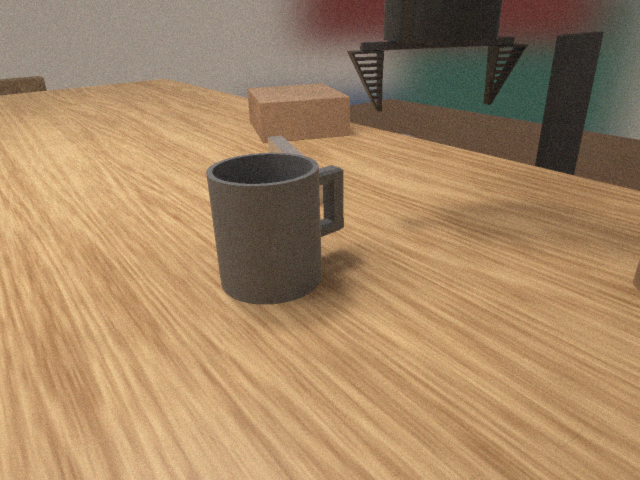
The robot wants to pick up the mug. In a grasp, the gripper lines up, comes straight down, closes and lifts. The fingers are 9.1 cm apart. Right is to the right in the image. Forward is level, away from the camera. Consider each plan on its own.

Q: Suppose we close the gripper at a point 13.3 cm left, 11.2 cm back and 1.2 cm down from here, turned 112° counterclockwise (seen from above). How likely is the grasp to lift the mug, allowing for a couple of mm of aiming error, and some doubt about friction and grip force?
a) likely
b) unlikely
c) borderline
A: c

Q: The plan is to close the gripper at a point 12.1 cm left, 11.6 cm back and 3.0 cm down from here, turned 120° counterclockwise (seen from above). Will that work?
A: Yes.

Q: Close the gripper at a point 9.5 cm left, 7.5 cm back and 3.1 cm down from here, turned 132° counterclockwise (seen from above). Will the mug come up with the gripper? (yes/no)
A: yes

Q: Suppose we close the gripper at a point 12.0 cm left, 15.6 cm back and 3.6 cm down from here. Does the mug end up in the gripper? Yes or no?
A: No

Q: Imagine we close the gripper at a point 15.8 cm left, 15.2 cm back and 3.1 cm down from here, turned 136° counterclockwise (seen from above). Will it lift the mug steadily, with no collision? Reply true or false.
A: false

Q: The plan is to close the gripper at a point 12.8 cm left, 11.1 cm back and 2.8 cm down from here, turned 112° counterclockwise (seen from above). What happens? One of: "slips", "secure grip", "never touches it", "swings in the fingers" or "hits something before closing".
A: secure grip
